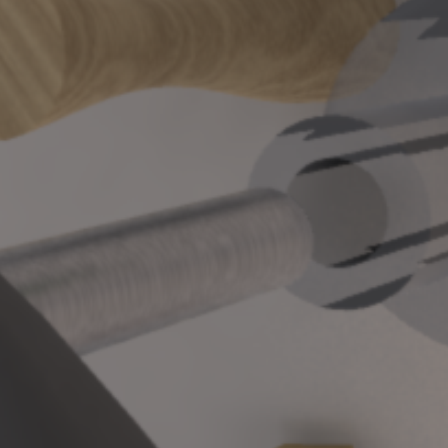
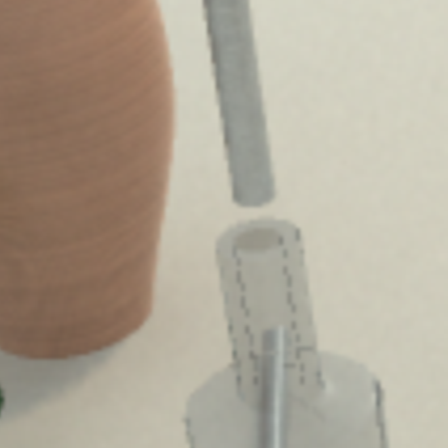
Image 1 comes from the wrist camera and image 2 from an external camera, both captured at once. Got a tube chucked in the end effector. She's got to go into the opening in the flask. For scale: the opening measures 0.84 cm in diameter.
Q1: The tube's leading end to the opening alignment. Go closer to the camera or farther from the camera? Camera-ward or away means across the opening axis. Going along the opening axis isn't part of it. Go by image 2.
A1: Farther
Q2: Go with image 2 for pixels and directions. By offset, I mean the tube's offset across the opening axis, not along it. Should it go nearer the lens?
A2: No
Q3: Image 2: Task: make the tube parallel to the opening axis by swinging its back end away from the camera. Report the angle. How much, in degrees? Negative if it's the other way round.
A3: 0
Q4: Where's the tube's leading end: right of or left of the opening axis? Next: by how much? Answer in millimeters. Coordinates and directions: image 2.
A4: 1 mm right
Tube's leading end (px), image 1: [265, 238]
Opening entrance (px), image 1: [334, 213]
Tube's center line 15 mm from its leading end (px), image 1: [156, 269]
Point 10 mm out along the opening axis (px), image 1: [272, 229]
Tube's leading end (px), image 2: [254, 196]
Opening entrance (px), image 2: [258, 239]
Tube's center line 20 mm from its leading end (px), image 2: [239, 90]
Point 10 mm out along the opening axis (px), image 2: [250, 189]
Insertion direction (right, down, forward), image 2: [0.07, 0.84, 0.54]
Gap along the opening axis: 9 mm
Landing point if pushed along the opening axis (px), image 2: [261, 242]
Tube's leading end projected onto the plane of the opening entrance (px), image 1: [321, 222]
